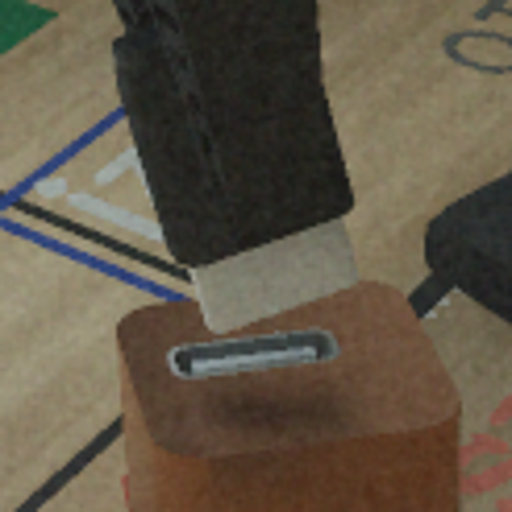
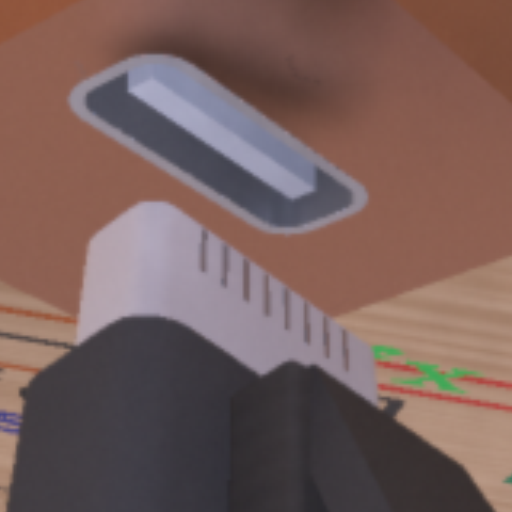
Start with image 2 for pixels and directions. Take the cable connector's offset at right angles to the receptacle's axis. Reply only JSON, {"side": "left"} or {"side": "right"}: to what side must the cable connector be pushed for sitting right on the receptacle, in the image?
{"side": "left"}
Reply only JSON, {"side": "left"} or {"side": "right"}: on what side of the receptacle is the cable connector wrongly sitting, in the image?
{"side": "right"}
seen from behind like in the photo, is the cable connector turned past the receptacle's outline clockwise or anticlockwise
anticlockwise
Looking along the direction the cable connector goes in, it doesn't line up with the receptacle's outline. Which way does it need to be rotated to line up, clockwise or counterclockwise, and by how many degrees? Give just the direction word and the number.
clockwise 5.6
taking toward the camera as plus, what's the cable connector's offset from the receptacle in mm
-4.6 mm
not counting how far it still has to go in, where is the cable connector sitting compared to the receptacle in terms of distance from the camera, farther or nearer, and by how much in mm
farther, 4.6 mm
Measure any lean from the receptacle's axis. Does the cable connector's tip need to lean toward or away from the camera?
It needs to lean toward the camera.
